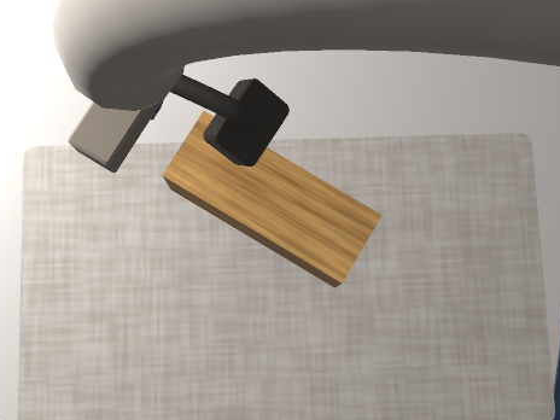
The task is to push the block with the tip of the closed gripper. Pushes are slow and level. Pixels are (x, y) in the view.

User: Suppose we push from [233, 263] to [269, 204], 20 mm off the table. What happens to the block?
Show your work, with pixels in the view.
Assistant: In the view, it goes mostly up.
The center of mass is at [271, 201].
The push's line passes through the center of mass.
Pushing up, through the center of mass, slides it with almost no turn.
Answer: It slides along with almost no turn.
